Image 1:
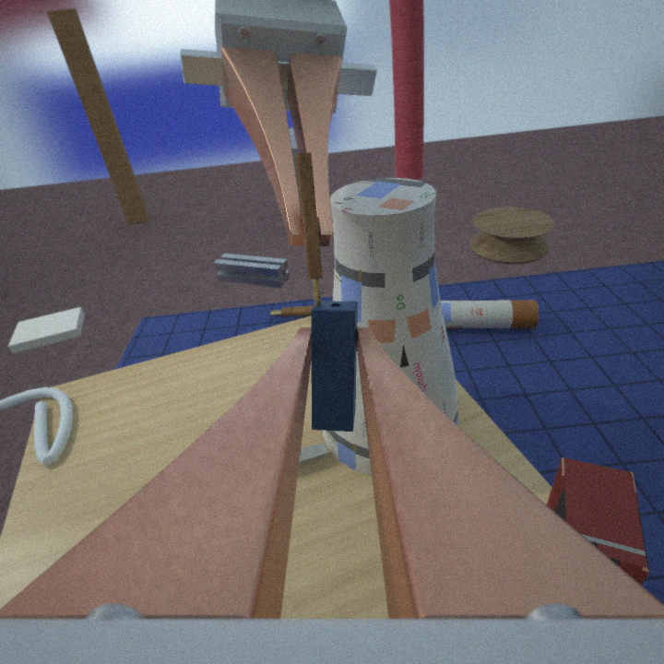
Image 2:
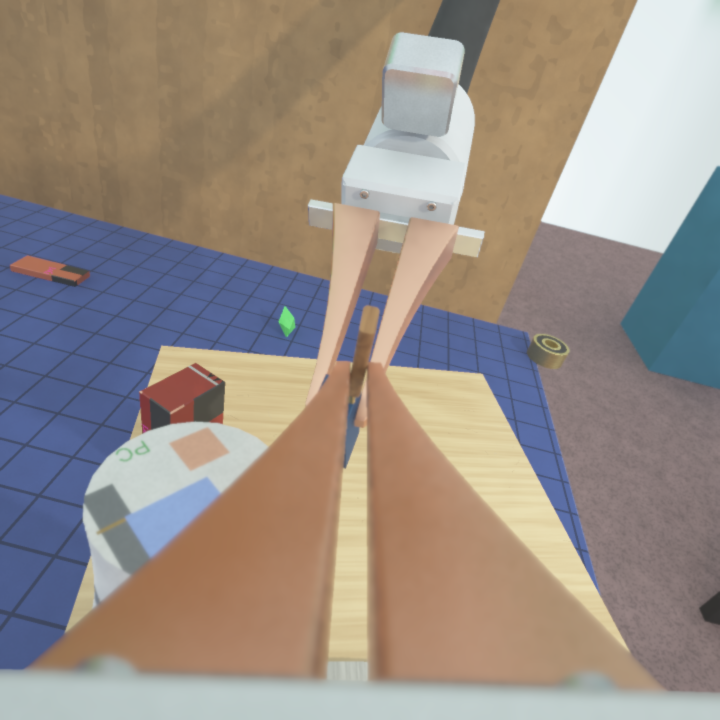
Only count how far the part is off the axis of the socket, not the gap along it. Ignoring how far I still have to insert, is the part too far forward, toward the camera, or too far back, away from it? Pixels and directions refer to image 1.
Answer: It's too far forward.
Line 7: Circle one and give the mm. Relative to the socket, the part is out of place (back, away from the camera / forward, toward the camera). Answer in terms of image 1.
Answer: Forward, toward the camera, 1.8 mm
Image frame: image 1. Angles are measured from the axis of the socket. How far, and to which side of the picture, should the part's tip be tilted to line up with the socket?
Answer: 5° to the left
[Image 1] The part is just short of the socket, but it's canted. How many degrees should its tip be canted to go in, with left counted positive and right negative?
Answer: +5°
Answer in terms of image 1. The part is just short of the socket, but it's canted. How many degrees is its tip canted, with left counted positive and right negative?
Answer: -5°
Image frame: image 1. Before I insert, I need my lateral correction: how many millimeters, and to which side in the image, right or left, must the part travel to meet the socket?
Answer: 5.8 mm, right
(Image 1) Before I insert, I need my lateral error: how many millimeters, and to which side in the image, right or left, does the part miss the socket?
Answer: 5.8 mm, left
